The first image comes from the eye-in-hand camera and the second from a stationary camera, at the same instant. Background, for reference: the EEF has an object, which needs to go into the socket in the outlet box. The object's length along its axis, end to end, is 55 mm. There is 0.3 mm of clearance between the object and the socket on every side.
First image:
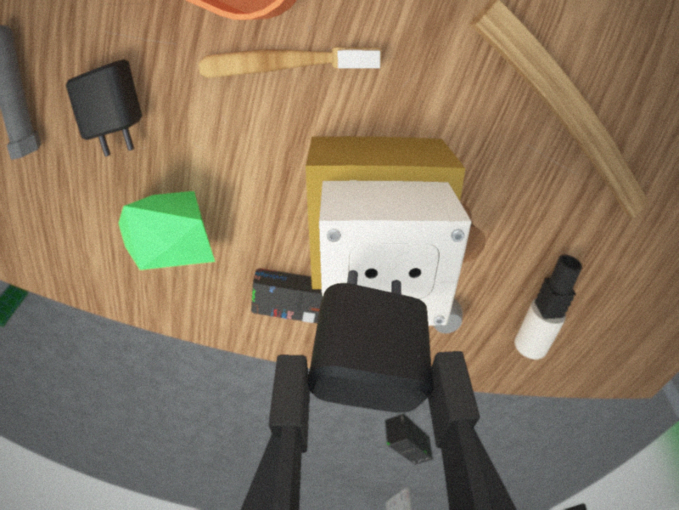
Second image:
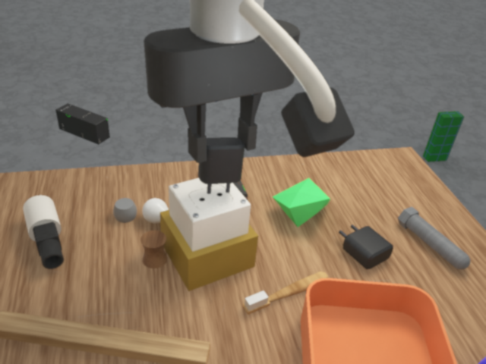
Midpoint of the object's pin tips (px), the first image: (374, 277)
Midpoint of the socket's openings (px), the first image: (393, 273)
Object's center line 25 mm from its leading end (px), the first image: (372, 325)
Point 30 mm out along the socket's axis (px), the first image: (402, 324)
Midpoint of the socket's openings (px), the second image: (210, 196)
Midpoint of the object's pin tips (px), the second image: (218, 192)
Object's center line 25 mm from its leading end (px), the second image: (220, 170)
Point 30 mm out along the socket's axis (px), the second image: (211, 172)
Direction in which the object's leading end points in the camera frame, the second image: [-0.10, 0.88, 0.47]
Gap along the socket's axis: 0.2 cm
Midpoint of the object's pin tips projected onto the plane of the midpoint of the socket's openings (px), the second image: (218, 194)
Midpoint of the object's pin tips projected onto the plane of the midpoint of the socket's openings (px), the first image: (374, 274)
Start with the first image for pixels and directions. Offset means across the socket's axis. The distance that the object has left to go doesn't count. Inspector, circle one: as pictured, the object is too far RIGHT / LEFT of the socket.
Left
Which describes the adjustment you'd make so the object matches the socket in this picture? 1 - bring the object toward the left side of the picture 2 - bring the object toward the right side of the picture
2
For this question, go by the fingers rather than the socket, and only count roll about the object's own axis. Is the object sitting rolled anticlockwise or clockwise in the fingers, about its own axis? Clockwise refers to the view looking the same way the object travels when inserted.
Clockwise
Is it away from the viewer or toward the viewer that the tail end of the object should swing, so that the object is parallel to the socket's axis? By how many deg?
5.5° toward
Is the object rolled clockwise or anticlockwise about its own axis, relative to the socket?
Clockwise
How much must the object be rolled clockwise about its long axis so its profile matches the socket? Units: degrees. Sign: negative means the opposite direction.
-13.0
